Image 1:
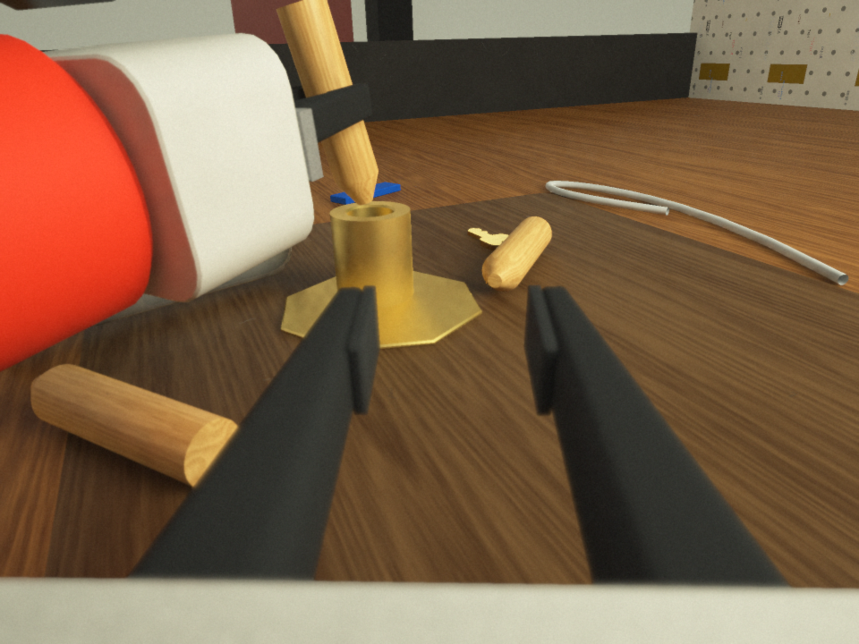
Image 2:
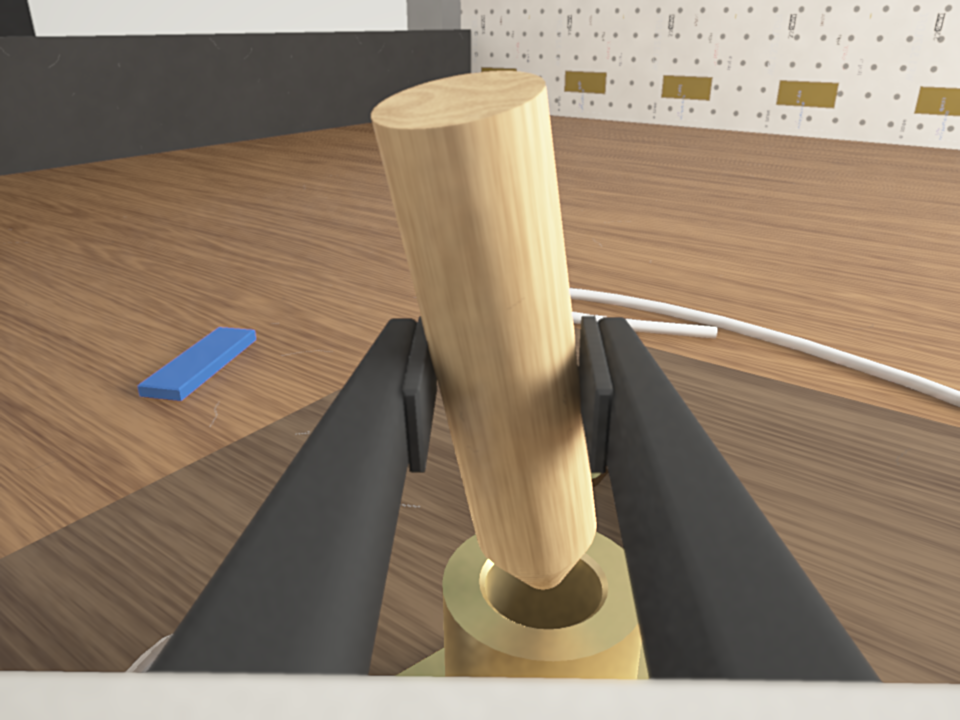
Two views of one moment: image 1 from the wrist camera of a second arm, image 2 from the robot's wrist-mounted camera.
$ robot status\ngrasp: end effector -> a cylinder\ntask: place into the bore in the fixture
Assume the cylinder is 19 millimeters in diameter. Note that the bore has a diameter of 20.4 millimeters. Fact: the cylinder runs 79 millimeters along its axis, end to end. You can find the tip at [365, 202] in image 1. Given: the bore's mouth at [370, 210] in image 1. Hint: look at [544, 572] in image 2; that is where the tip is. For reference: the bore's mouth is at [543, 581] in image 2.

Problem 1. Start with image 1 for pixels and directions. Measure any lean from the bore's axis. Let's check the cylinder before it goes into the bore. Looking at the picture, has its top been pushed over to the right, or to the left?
Left
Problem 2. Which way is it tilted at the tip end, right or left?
right
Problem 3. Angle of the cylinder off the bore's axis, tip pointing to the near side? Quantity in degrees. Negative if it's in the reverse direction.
-2
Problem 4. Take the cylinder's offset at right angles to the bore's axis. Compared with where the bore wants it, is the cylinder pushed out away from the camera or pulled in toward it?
Pulled in
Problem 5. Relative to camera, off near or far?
Near
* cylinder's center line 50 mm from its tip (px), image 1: [326, 81]
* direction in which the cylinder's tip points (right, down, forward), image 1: [0.25, 0.85, 0.46]
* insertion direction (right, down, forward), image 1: [0.03, 0.91, 0.41]
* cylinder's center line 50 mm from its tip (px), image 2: [498, 321]
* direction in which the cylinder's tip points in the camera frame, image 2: [0.17, 0.81, 0.56]
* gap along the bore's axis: 4 mm
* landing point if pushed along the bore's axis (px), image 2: [543, 593]
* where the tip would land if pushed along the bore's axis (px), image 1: [365, 212]
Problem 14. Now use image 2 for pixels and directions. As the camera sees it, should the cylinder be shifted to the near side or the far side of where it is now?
the far side
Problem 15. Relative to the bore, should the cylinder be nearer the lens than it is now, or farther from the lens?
Farther
